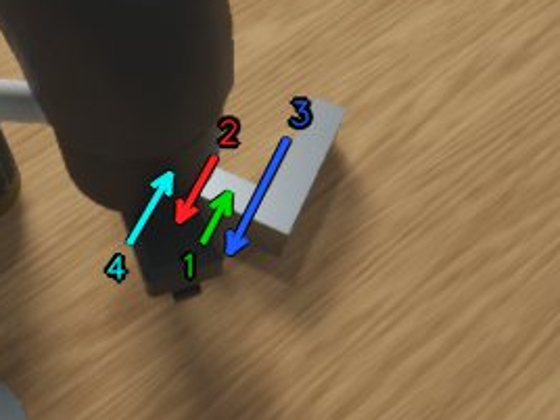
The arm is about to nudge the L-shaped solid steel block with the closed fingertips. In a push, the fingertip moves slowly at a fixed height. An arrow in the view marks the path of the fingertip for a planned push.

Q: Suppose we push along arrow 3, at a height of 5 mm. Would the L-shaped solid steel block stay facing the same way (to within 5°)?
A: Yes

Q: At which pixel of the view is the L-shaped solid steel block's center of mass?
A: (262, 184)
